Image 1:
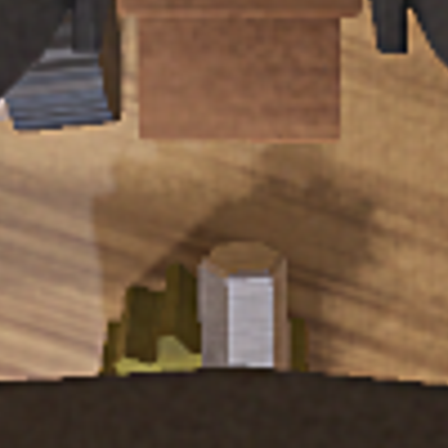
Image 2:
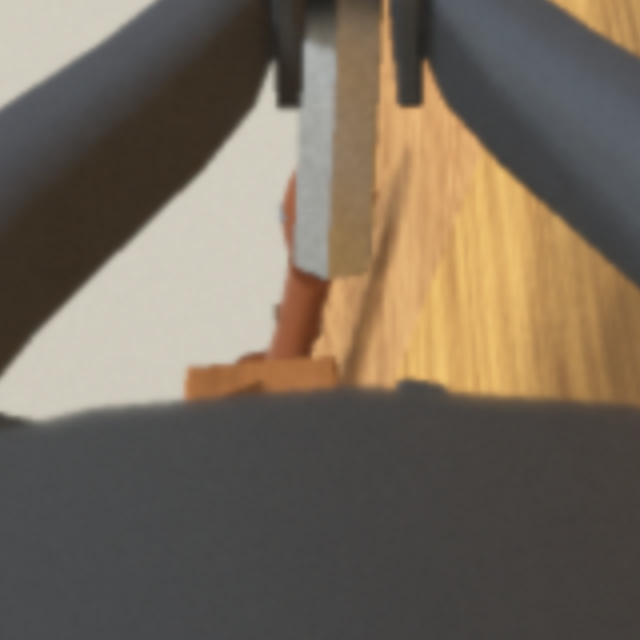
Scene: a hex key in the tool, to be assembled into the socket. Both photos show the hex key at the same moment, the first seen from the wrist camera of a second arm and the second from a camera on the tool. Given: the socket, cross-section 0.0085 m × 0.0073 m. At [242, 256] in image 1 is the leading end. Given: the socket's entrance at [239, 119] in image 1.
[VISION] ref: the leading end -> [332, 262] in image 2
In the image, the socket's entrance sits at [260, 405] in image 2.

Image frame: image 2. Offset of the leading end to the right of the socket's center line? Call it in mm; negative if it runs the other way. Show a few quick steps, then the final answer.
Leading end at [332, 262], socket at [260, 405]
Gap along the axis ≈ 14.0 mm
Pushed straight in, it lands at [344, 398]
Its miss has a component of 84.7 px right
Scale that way ≈ 10.79 px/mm
Offset = 84.7 / 10.79 = 7.8 mm
So: 7.8
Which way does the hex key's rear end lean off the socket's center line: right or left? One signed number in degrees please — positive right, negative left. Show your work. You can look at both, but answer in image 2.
Leading end at [332, 262]
20 mm back along its center line: [341, 55]
If it were straight, that would be at [315, 58]
The difference has a component of 26.5 px right
At about 11.41 px/mm, that's 26.5 / 11.41 = 2.3 mm
Its rear end leans asin(2.3 / 20) = 7° that way, so its leading end points left
So: 7
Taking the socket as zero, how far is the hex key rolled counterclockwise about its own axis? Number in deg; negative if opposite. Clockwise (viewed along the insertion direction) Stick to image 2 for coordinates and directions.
-10
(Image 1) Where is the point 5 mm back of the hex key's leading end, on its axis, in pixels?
[244, 310]
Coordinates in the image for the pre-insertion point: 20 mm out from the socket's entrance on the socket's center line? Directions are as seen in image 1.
[240, 359]
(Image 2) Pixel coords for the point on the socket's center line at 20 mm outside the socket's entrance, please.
[240, 210]
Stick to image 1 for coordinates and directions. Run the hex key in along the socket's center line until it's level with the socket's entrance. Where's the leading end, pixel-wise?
[241, 95]
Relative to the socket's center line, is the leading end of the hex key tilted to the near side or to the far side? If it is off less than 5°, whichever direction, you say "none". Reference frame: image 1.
Near side
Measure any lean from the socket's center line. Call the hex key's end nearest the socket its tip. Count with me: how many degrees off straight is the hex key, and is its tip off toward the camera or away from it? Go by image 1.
7 degrees, toward the camera.
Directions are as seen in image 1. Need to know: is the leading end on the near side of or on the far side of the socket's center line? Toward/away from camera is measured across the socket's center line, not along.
Far side
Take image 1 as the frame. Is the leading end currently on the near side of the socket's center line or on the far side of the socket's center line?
Far side
